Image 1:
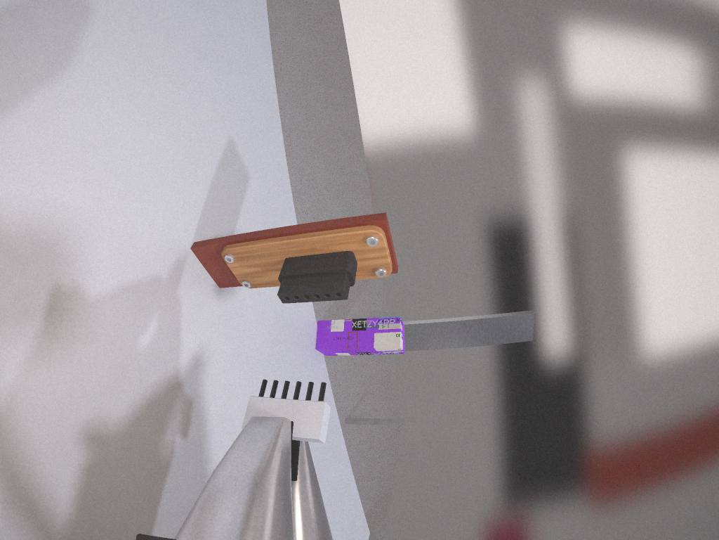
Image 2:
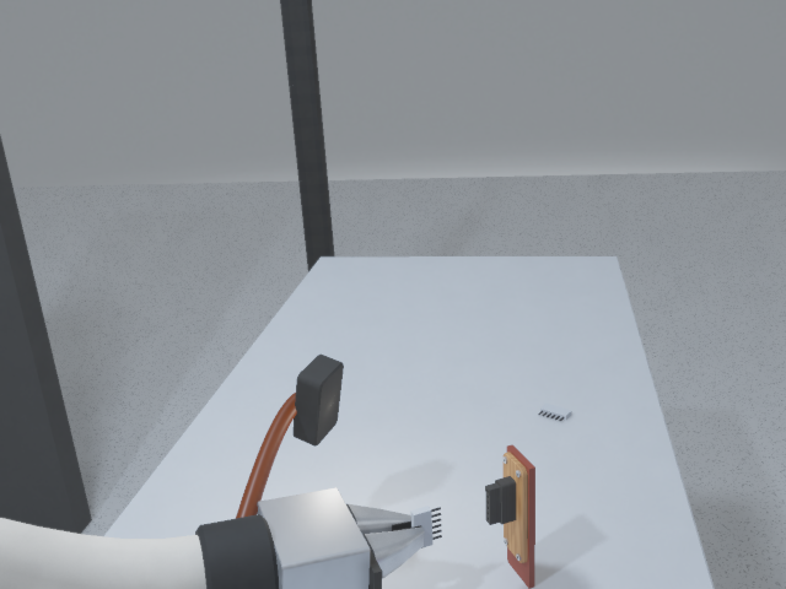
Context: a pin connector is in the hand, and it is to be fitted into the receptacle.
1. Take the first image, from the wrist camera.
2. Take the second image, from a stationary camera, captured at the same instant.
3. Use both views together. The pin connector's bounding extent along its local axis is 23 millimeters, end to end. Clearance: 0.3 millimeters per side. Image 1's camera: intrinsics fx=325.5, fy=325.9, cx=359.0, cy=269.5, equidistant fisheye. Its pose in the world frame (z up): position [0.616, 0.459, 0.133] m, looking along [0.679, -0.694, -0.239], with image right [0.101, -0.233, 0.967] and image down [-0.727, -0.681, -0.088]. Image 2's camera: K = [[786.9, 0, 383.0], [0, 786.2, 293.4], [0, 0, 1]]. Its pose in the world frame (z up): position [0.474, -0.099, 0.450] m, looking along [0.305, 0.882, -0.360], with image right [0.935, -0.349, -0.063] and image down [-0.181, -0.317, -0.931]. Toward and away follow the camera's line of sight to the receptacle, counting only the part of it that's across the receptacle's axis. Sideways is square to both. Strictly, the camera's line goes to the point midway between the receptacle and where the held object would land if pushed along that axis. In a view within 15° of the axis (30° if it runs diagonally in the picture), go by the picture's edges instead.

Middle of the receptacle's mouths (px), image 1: (311, 297)
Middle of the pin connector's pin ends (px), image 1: (293, 382)
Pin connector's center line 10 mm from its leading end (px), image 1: (288, 405)
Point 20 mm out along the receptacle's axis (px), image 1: (302, 334)
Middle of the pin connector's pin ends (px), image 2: (441, 522)
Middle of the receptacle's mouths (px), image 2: (487, 505)
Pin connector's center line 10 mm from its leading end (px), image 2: (428, 525)
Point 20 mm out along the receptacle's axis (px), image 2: (464, 512)
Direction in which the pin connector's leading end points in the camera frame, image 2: [0.93, -0.18, 0.30]
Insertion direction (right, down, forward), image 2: [0.93, -0.18, 0.30]
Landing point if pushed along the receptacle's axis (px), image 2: (489, 508)
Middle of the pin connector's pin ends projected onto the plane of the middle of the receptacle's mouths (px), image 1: (312, 300)
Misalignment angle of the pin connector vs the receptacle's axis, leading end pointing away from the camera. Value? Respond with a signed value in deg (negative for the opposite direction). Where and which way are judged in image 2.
0
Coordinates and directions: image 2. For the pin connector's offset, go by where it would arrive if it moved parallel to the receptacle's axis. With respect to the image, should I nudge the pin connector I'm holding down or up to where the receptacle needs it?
up
